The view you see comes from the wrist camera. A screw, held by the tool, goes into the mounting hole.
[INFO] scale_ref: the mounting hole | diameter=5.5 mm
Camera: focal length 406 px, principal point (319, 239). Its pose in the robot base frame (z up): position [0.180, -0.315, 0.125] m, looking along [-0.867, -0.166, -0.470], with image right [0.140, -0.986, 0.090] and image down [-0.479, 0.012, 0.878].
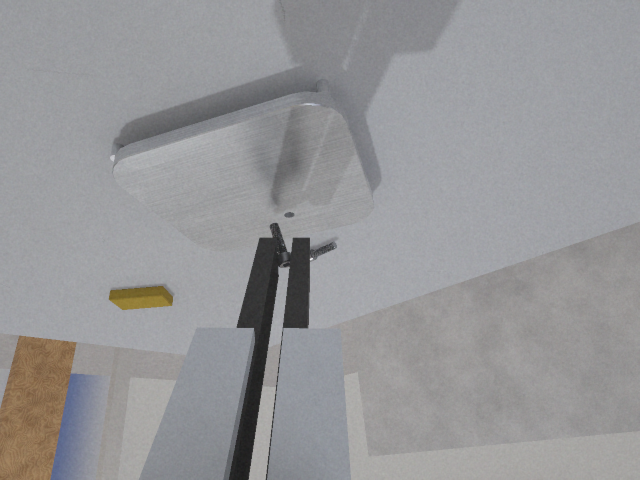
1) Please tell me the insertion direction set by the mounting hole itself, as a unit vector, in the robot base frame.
[0.00, 0.00, -1.00]

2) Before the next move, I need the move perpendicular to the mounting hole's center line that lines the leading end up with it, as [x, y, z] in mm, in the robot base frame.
[-0.2, -8.2, 0.0]

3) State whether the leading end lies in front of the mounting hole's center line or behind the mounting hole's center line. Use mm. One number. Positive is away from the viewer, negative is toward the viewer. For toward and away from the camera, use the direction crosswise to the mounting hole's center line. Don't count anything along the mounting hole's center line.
-0.9

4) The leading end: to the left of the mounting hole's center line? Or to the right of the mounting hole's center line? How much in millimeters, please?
8.2 mm left

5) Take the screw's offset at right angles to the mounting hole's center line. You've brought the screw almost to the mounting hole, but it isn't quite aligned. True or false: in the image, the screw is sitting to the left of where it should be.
True
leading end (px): (273, 225)
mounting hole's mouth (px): (289, 214)
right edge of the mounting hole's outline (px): (294, 214)
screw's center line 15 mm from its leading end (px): (282, 250)
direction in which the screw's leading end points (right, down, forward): [-0.31, -0.84, 0.44]
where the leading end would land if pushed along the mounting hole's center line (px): (273, 214)
